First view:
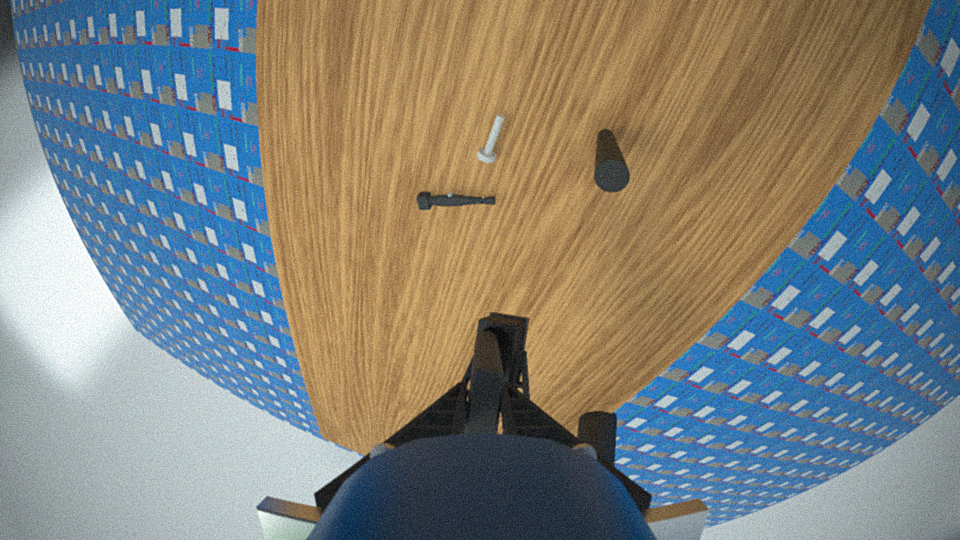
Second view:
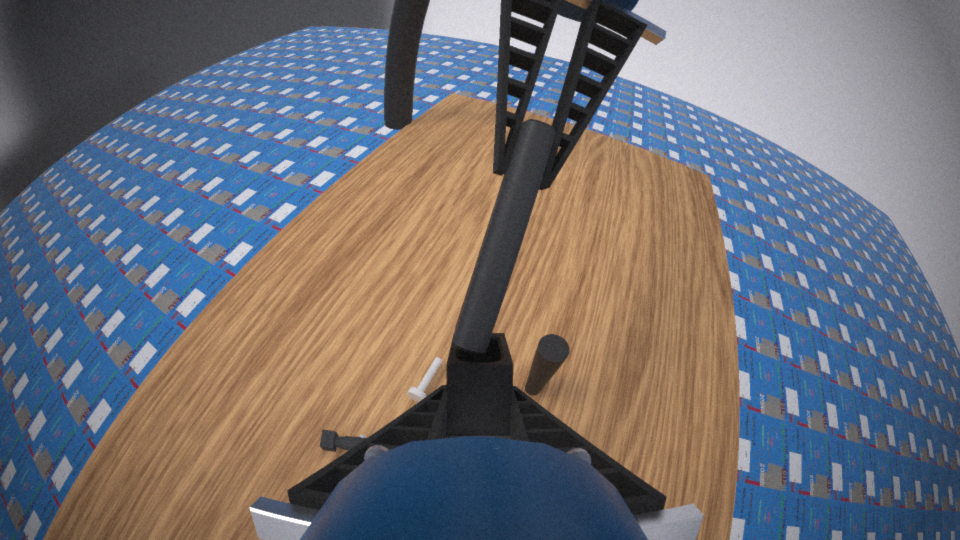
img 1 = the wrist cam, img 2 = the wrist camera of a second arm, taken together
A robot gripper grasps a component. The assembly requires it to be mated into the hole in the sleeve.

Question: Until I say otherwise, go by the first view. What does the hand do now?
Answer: Tilt the component's tail end 17° left, pivoting on its tip. Shift the component 4.5 mm right. Then push it straight in.
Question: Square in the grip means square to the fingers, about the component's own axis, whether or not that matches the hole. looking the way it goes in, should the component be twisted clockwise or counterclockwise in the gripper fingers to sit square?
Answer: counterclockwise
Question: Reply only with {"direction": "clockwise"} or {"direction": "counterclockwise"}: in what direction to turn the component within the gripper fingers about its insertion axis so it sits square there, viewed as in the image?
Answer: {"direction": "counterclockwise"}
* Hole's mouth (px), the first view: [492, 358]
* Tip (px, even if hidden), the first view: [483, 358]
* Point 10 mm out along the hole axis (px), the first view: [487, 361]
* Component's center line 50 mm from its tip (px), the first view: [483, 382]
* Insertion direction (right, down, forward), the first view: [0.32, 0.03, 0.95]
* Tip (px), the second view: [468, 340]
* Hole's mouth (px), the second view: [479, 346]
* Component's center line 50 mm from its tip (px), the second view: [506, 223]
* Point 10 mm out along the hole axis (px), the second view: [479, 323]
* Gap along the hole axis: 2.5 mm
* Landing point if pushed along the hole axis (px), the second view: [468, 346]
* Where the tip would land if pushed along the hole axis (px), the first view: [485, 357]
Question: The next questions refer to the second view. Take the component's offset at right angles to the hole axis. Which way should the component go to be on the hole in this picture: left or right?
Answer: right
